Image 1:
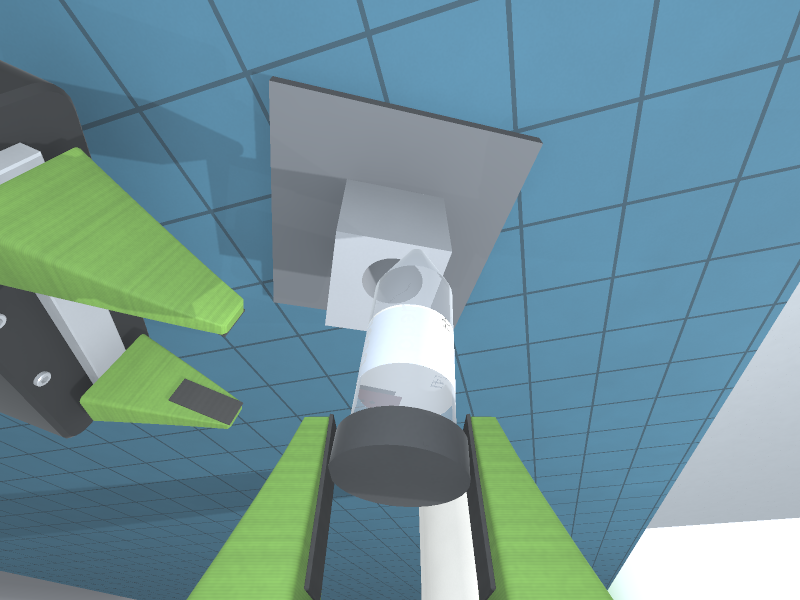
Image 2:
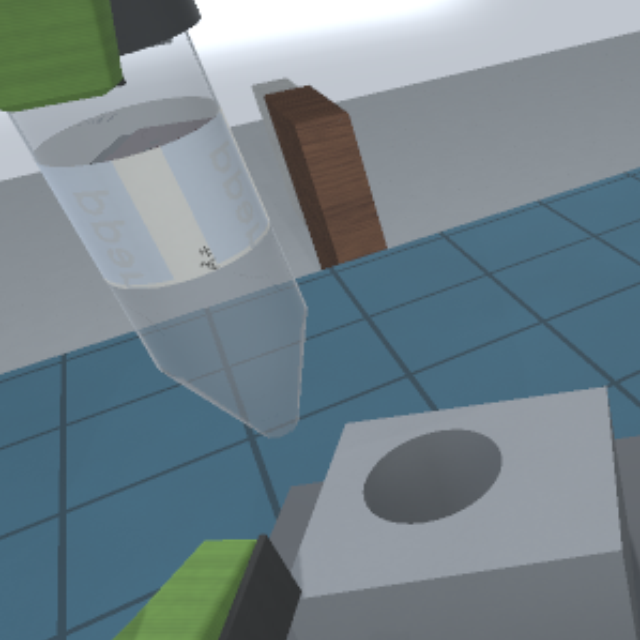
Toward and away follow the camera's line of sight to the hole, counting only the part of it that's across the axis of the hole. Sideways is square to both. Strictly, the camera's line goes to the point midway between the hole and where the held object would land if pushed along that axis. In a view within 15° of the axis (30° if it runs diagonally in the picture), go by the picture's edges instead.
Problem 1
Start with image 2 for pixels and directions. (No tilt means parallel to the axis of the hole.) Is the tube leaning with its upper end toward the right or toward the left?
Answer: Its upper end is leaning toward the left.
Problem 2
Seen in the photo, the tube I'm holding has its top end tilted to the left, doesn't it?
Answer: Yes
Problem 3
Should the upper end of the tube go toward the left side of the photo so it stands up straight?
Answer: No
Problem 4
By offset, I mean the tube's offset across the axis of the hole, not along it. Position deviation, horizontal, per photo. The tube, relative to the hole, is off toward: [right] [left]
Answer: Left
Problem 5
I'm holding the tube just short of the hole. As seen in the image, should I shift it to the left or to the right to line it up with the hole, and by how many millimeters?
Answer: To the right, 18.3 mm
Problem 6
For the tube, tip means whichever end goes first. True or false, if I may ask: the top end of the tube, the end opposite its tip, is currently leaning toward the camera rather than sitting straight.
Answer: True
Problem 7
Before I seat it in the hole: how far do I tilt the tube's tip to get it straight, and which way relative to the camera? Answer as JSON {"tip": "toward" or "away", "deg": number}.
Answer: {"tip": "toward", "deg": 4}
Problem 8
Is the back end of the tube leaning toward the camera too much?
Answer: Yes
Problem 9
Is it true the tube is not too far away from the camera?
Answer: No
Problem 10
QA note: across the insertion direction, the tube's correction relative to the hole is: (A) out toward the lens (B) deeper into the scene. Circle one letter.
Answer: A
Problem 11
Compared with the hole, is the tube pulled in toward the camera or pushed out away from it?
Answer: Pushed out
